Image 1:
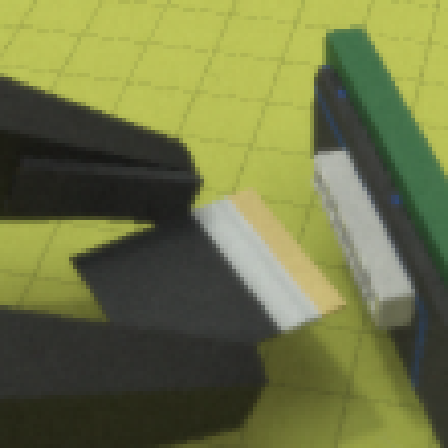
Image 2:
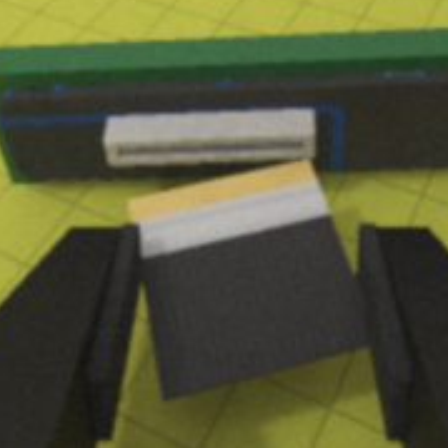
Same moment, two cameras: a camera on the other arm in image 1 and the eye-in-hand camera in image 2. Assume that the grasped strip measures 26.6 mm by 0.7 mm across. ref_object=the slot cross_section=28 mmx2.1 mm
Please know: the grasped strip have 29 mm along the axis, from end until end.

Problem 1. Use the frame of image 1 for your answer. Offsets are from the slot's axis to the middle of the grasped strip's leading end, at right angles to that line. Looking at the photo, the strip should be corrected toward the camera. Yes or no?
No
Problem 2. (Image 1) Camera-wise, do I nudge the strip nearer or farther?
farther
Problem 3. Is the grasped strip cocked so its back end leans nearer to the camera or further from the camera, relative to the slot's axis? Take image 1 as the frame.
Nearer
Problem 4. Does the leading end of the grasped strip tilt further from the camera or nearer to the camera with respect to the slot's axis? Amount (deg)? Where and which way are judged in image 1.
Further, 9°
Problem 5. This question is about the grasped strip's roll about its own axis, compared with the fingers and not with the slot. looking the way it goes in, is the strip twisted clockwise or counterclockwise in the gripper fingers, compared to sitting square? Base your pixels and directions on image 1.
counterclockwise
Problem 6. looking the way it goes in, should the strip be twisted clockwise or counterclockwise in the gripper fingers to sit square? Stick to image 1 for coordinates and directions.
clockwise
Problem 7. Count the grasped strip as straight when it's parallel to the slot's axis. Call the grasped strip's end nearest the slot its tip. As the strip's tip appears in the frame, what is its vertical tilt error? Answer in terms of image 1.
Tip tilted up
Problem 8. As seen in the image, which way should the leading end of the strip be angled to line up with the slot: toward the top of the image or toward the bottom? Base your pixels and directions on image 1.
bottom
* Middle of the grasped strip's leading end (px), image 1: [297, 245]
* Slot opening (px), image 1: [343, 238]
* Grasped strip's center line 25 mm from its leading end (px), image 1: [136, 308]
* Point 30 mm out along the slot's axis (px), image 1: [138, 273]
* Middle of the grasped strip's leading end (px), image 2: [219, 180]
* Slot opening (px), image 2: [210, 150]
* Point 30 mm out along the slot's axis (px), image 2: [201, 333]
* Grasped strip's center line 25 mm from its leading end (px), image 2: [264, 338]
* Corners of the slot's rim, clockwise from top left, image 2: [118, 149], [302, 142], [302, 151], [120, 158]
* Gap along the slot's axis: 7.5 mm
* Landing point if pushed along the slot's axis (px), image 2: [221, 141]
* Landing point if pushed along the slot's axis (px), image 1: [348, 236]
